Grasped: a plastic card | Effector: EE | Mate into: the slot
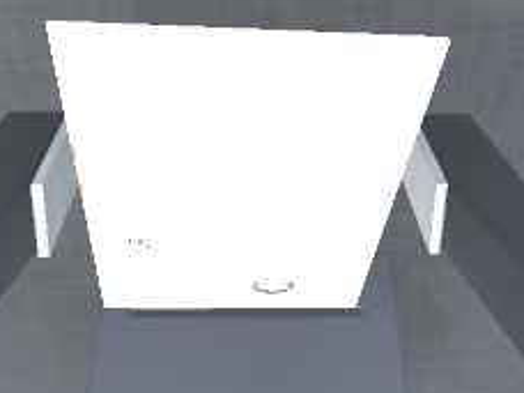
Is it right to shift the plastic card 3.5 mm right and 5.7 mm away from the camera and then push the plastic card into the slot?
Not yet. Tilt the plastic card's back end 2° left, pivoting on its tip. Then make that move, and guide it straight in.
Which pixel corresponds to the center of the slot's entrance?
(247, 311)
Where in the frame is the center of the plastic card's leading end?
(232, 305)
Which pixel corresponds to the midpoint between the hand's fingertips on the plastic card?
(243, 144)
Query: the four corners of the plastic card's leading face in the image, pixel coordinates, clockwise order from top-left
(111, 303), (348, 304), (348, 308), (111, 307)
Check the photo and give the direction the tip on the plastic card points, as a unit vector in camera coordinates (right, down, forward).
[-0.11, 0.64, 0.76]
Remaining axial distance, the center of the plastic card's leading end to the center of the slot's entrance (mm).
15.7 mm
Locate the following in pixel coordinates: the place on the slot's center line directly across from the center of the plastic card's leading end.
(248, 281)
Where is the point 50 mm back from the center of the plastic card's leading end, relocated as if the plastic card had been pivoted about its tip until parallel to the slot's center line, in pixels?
(229, 178)
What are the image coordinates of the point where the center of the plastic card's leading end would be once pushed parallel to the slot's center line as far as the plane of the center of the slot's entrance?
(232, 334)
